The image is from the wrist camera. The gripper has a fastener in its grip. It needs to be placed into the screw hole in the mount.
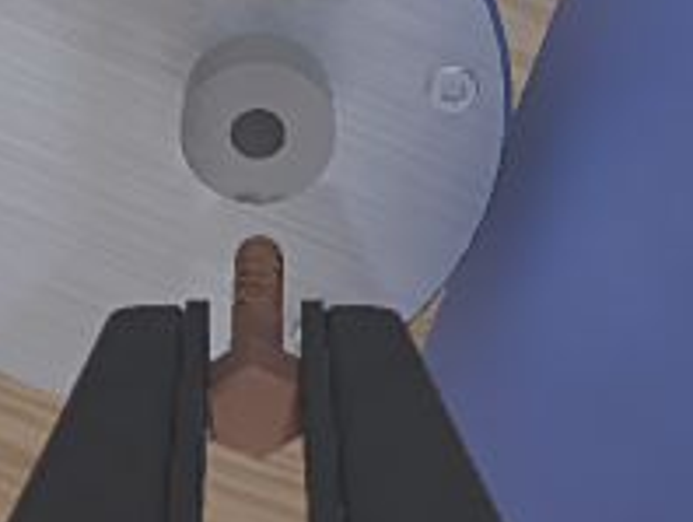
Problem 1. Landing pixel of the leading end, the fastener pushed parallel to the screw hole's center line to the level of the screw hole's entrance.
(258, 167)

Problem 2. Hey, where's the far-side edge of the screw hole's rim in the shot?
(258, 159)

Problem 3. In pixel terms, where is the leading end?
(259, 256)

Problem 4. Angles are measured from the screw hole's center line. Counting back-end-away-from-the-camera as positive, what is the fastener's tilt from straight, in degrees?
-3 degrees

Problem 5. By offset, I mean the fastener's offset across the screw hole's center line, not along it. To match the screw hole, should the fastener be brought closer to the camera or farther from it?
Closer

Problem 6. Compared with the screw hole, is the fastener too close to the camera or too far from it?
Too far

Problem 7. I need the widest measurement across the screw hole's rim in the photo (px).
56

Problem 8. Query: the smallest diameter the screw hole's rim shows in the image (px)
51

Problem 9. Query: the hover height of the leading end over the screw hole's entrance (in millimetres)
16.8

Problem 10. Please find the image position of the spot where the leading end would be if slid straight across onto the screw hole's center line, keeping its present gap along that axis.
(258, 219)

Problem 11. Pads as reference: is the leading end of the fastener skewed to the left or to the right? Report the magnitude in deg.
1° right

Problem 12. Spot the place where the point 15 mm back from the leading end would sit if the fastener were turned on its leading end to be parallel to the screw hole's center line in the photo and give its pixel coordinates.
(259, 359)

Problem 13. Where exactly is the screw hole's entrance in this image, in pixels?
(257, 134)

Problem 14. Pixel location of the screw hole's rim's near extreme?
(257, 108)
